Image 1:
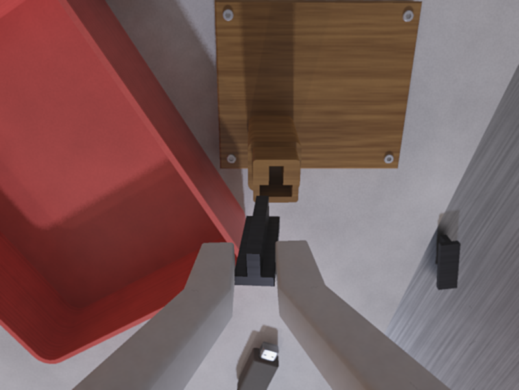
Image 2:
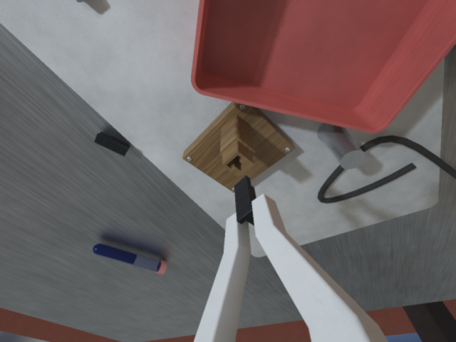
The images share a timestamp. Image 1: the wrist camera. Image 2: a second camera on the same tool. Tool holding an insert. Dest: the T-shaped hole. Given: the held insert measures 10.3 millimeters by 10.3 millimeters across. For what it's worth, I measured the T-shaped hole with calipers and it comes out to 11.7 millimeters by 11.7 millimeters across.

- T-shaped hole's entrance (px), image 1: (276, 181)
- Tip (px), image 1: (263, 210)
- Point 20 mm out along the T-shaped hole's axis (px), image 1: (279, 207)
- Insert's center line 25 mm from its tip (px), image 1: (255, 260)
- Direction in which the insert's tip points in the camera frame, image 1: [0.09, -0.47, 0.88]
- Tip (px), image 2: (246, 184)
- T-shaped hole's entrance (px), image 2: (238, 164)
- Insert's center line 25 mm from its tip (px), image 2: (250, 214)
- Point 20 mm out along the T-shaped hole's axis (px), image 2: (239, 184)
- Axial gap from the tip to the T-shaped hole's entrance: 23 mm
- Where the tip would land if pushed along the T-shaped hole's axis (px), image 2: (243, 161)
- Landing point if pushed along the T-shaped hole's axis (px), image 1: (261, 180)
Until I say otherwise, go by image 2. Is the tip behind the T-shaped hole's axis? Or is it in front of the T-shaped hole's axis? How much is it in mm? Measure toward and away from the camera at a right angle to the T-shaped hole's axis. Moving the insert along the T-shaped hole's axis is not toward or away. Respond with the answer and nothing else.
In front, 3 mm
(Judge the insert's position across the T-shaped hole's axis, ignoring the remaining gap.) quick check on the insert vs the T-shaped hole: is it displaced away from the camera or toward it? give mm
toward the camera, 3 mm
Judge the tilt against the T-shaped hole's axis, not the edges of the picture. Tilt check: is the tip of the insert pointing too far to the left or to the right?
left
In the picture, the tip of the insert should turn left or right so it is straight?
right
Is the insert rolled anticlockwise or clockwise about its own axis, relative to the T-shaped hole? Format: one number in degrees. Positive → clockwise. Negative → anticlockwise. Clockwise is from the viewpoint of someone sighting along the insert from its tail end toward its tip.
-2
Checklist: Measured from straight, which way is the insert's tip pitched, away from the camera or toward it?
The tip is pitched 7° away from the camera.
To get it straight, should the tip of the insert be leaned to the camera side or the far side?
Lean it 7° to the camera side.
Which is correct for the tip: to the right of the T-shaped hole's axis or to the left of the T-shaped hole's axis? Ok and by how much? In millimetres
Right, 4 mm
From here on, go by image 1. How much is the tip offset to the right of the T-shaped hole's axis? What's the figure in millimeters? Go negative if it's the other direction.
-5
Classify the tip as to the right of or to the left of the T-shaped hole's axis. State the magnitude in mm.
Left, 5 mm
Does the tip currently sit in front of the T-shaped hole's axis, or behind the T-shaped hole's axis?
In front
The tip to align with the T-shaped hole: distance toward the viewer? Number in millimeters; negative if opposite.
-1
